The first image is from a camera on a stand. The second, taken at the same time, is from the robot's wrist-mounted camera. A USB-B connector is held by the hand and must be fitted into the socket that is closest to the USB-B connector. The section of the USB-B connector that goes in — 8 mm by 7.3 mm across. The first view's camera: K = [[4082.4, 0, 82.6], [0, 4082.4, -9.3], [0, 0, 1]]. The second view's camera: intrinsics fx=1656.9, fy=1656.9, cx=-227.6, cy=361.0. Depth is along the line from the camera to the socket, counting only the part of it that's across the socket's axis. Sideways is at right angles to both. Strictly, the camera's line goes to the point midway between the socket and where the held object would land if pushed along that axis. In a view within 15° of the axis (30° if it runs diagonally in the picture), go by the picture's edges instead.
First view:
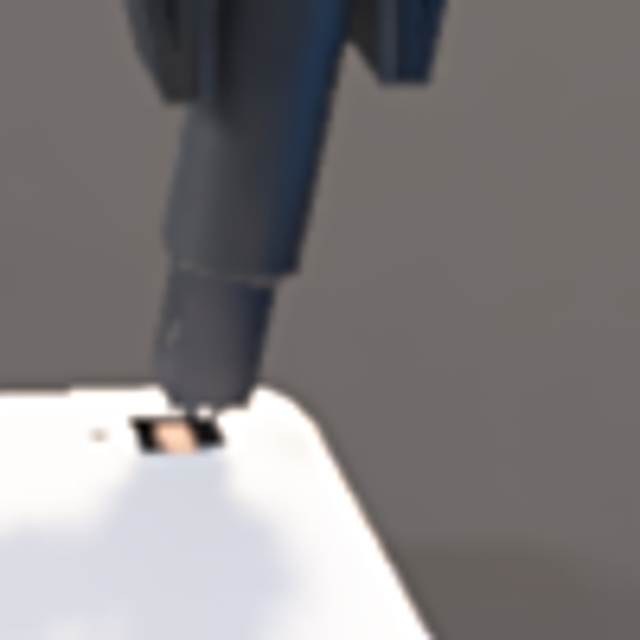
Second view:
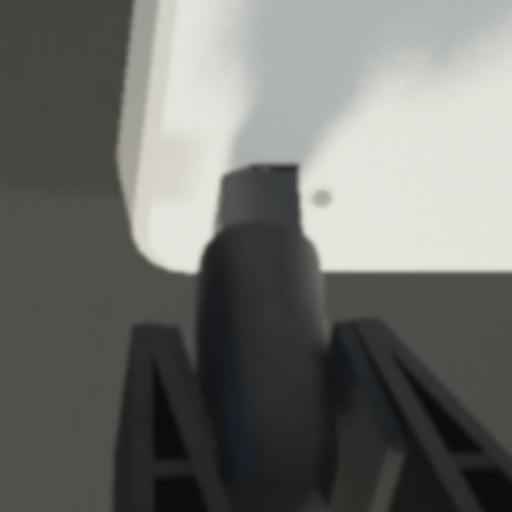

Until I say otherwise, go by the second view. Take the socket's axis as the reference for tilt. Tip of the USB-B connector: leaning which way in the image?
Right

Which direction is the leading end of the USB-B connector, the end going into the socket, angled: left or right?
right

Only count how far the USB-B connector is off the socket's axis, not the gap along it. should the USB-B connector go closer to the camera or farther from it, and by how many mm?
farther from the camera, 2.8 mm

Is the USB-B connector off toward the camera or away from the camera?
toward the camera

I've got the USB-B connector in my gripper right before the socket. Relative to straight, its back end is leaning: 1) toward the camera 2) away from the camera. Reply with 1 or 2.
1

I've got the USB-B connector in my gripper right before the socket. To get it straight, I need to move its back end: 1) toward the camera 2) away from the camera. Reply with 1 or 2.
2
